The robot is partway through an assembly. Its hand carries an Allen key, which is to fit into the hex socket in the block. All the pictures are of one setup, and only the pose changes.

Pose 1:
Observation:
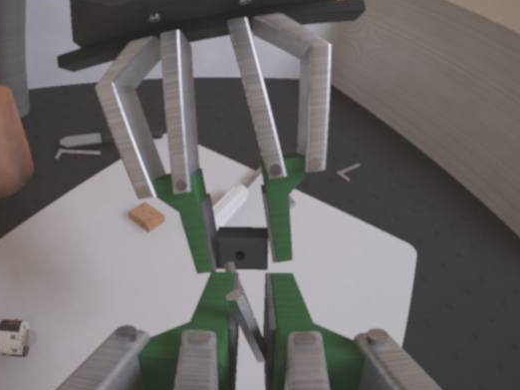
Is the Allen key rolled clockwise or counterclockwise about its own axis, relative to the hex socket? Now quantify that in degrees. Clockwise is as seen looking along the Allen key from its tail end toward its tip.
Counterclockwise, 21 degrees

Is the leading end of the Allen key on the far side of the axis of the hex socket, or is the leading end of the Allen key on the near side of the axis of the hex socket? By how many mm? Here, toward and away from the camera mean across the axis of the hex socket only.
Far side, 0.6 mm

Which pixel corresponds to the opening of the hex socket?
(240, 255)

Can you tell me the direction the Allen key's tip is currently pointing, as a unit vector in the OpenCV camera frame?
[-0.19, -0.22, 0.96]

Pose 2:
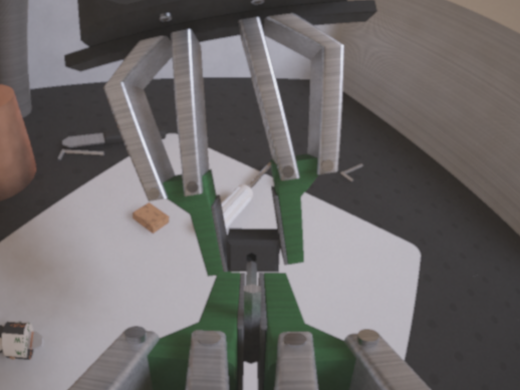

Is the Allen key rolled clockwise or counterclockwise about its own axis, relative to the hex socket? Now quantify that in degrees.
0 degrees

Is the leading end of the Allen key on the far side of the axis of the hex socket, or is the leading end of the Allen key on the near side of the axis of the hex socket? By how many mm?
0.0 mm

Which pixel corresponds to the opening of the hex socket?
(251, 257)

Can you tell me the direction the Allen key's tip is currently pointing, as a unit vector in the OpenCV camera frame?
[0.01, -0.22, 0.98]

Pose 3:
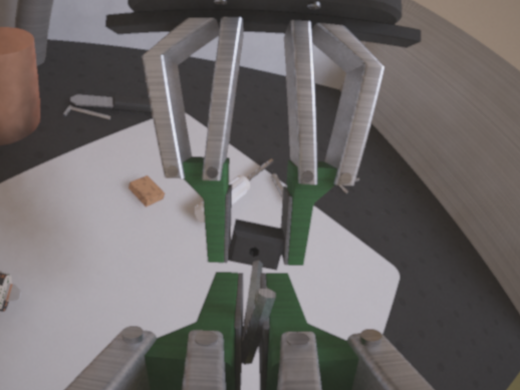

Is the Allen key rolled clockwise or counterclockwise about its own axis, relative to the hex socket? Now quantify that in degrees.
Clockwise, 2 degrees

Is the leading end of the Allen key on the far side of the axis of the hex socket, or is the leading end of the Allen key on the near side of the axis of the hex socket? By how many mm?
Far side, 0.7 mm

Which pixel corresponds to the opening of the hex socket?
(254, 252)

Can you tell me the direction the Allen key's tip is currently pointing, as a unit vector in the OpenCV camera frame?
[0.07, -0.23, 0.97]

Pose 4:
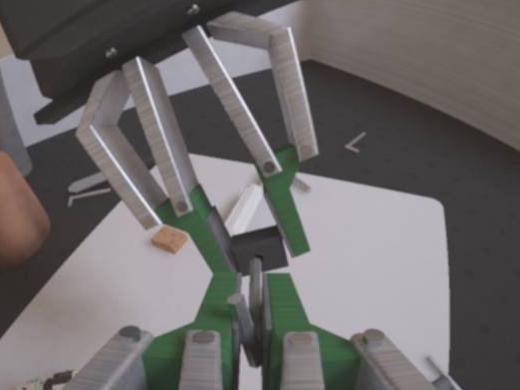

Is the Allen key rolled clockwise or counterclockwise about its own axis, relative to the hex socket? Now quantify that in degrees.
Clockwise, 1 degree

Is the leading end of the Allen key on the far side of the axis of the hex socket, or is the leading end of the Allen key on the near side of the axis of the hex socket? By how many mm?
Near side, 2.4 mm

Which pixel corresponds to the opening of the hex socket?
(258, 259)

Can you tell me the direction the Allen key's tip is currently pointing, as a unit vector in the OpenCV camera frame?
[0.03, -0.27, 0.96]

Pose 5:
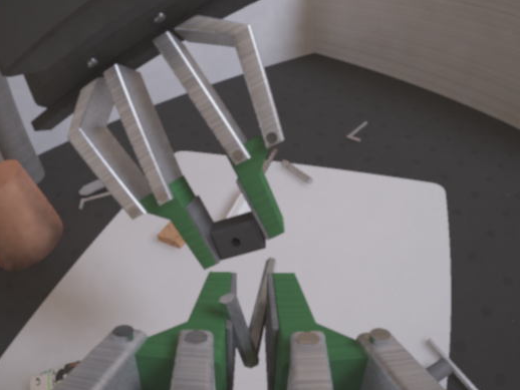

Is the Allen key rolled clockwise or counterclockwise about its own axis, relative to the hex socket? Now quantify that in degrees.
Clockwise, 3 degrees

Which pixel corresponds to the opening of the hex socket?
(235, 242)

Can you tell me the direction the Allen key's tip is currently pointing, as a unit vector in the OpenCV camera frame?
[0.16, -0.28, 0.95]
